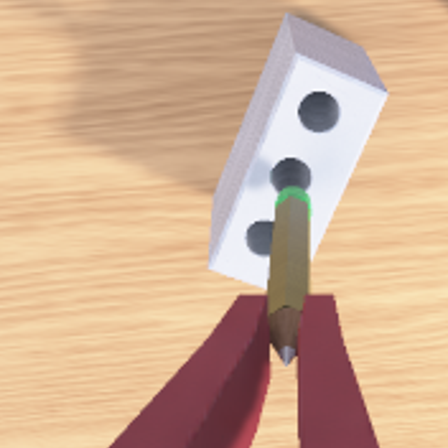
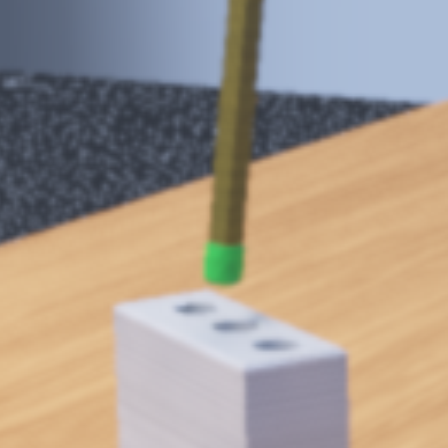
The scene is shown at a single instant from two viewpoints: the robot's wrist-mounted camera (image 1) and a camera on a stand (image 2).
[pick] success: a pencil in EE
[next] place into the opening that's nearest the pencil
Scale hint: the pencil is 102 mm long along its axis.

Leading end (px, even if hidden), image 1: (293, 203)
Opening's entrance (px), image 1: (290, 177)
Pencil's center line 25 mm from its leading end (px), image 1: (292, 230)
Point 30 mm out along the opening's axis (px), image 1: (296, 217)
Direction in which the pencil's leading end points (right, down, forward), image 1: [-0.05, -0.41, 0.91]
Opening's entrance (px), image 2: (235, 325)
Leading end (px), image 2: (222, 281)
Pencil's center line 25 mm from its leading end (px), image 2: (230, 181)
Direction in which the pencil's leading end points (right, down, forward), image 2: [-0.04, 0.97, 0.24]
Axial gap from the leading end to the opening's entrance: 10.5 mm
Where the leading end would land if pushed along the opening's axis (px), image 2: (223, 323)
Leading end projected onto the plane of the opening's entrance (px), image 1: (291, 190)
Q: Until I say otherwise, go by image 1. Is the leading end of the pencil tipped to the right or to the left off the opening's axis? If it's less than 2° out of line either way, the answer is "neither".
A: Right
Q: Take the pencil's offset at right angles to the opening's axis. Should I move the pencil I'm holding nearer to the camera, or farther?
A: I should move it nearer.
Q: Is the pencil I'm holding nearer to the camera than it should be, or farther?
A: It's farther than it should be.
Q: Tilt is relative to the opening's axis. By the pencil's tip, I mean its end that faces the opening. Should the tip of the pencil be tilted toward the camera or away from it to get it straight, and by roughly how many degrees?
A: Toward the camera, 6°
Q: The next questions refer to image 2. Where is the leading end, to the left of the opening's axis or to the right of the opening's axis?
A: Left
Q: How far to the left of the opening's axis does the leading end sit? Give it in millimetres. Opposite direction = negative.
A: 3.0
